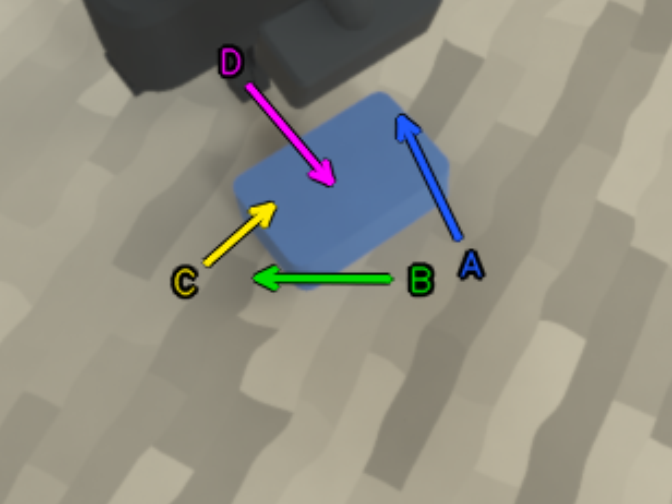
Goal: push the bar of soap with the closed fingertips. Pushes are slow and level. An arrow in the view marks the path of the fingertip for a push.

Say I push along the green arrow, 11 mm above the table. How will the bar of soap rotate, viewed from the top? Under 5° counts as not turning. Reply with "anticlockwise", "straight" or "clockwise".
clockwise

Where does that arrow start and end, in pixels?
From (388, 279) to (257, 277)
